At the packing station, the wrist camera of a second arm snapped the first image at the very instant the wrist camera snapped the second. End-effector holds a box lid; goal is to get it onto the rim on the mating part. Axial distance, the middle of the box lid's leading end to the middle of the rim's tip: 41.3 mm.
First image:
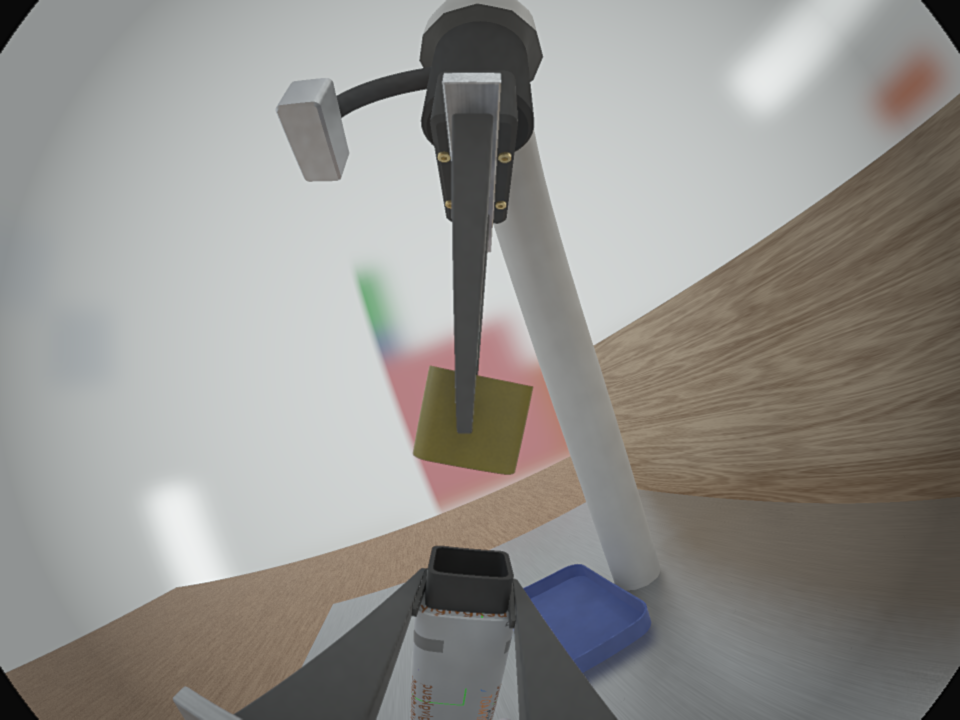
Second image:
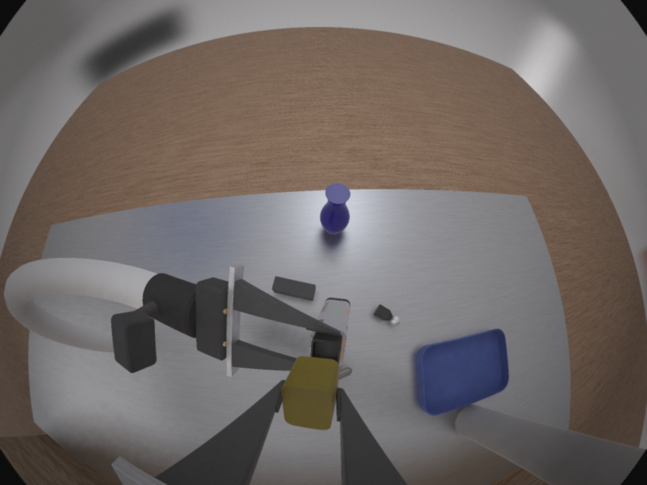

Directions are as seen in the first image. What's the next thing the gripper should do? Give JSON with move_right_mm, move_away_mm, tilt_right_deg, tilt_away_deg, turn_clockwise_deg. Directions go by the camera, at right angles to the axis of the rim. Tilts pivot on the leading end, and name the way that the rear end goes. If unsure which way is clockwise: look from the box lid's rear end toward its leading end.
{"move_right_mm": 7.0, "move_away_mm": 0.3, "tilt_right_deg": -5, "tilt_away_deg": 2, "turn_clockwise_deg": 4}

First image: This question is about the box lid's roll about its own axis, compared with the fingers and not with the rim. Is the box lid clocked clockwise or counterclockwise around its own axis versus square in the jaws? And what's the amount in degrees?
counterclockwise, 7 deg

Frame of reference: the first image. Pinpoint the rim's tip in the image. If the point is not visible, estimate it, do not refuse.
(470, 561)

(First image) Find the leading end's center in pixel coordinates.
(463, 457)

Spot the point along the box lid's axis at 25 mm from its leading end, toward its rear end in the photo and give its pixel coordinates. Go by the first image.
(477, 389)

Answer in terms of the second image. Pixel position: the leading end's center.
(317, 378)

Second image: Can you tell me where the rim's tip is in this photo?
(324, 357)

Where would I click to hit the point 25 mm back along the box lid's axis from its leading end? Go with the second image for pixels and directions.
(308, 404)

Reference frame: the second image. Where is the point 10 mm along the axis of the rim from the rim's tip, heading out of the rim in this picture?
(323, 363)

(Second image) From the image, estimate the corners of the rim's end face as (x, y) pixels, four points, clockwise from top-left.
(311, 338), (341, 342), (337, 374), (309, 370)

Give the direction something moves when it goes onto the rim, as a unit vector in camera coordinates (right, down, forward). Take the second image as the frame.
[0.14, -0.04, 0.99]

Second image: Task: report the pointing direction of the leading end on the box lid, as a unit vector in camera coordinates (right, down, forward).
[0.17, -0.13, 0.98]

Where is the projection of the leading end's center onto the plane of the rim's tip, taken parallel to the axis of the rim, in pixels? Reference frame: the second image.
(325, 349)

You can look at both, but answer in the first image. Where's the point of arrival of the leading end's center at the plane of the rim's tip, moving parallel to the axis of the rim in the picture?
(452, 560)

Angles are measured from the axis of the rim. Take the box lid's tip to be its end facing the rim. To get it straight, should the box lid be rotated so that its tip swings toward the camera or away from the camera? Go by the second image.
Away from the camera

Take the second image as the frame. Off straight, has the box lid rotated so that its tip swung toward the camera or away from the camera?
Toward the camera
